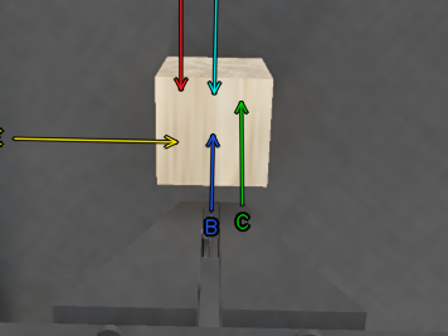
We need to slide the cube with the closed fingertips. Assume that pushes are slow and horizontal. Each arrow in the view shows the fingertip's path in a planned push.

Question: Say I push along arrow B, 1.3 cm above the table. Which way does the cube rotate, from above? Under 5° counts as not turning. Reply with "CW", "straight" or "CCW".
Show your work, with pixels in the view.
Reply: The push goes from [211, 210] to [213, 135].
In the view, it goes mostly up.
The center of mass is at [213, 116].
The push's line passes through the center of mass.
Pushing up, through the center of mass, slides it with almost no turn.
Answer: straight
